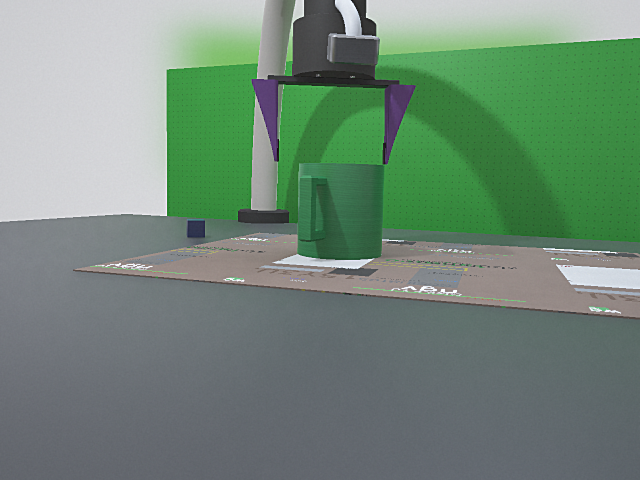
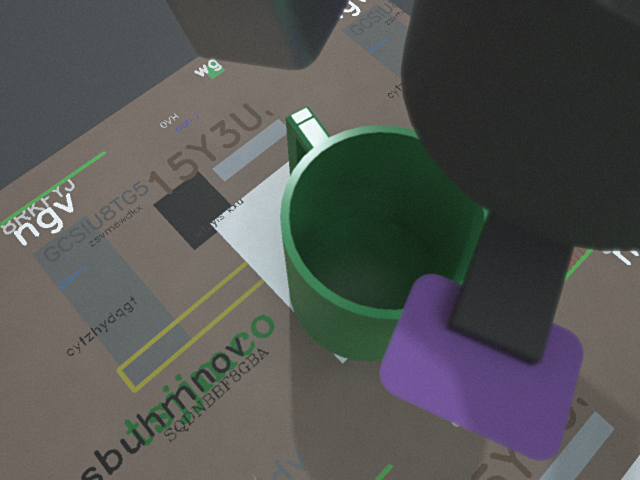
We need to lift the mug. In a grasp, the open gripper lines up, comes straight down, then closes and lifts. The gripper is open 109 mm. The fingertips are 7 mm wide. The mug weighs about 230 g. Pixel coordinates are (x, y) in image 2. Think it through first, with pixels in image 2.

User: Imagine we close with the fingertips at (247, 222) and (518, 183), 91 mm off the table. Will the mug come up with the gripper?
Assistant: Way in: clear.
Between the pads: nothing. They close 3 mm short of it.
Answer: No.
